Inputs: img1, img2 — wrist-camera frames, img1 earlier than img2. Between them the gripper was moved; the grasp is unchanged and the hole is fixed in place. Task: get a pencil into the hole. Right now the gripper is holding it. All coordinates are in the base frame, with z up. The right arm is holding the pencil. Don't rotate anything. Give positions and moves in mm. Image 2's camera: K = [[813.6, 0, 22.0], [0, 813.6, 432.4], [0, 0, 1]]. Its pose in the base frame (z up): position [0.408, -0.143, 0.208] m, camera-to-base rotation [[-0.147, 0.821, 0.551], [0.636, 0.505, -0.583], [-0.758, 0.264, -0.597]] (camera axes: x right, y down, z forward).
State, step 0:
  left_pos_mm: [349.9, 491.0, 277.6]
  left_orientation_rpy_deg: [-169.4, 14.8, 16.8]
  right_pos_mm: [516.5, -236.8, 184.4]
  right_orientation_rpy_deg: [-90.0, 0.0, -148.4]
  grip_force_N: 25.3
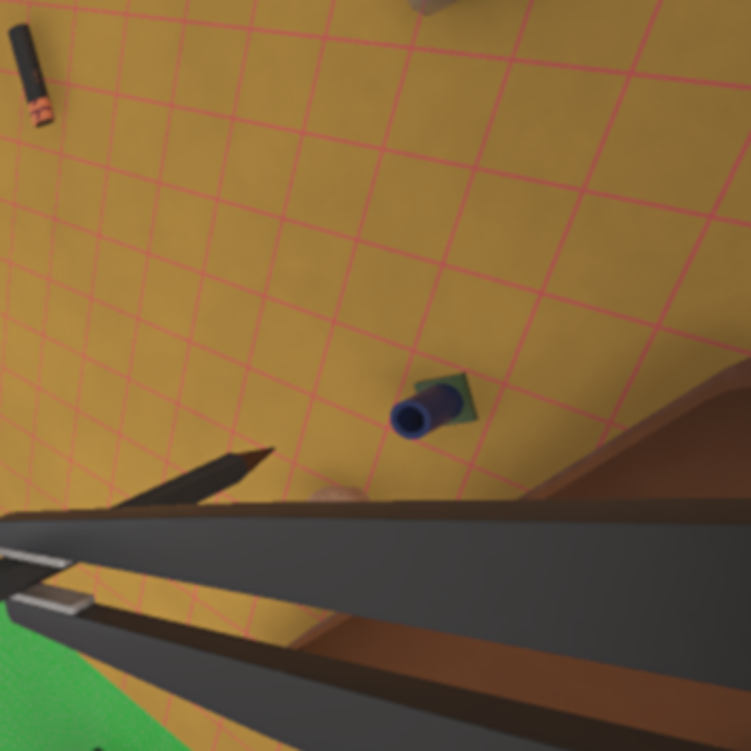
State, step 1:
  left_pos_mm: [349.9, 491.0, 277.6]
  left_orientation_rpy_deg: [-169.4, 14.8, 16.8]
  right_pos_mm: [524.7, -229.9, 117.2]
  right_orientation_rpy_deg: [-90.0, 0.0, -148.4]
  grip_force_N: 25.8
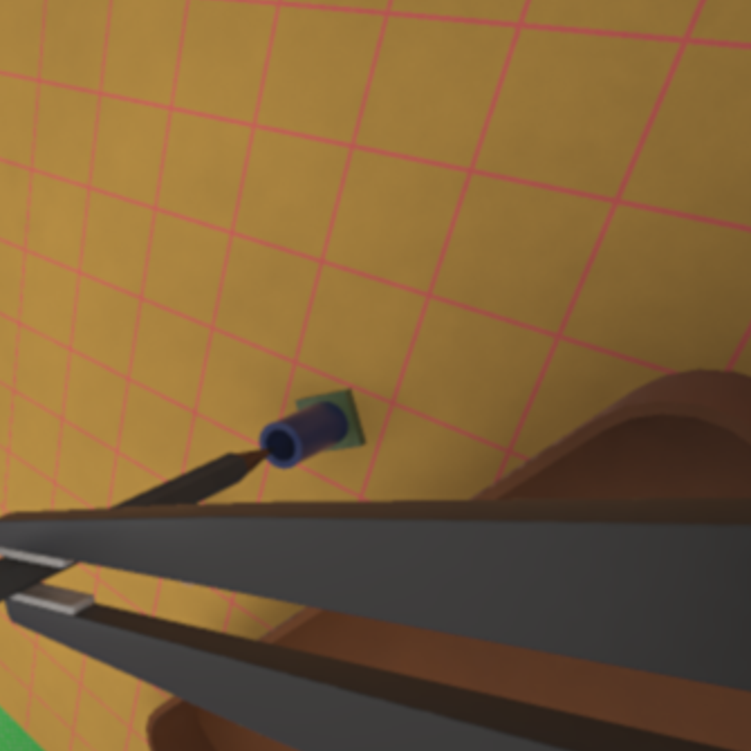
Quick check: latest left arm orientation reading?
[-169.4, 14.8, 16.8]
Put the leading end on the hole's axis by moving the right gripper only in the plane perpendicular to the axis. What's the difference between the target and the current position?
[0.0, 0.0, 0.0]
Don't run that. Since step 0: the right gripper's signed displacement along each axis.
[8.2, 6.9, -67.2]
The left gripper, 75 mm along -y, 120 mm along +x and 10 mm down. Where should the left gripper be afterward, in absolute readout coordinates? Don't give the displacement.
[469.9, 416.0, 267.6]
